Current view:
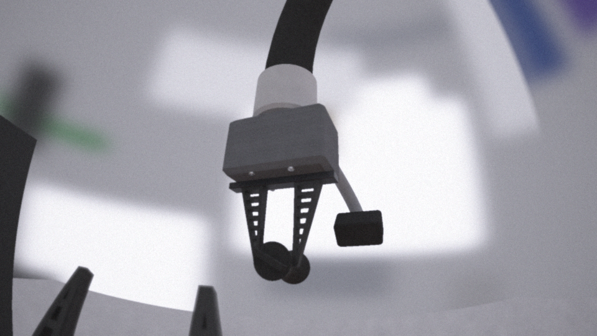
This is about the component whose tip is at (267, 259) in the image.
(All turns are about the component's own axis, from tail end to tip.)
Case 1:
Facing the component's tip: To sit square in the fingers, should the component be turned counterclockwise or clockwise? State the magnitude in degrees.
counterclockwise, 28.2°

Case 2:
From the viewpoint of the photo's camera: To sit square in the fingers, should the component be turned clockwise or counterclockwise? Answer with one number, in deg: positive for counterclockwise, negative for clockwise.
28.2
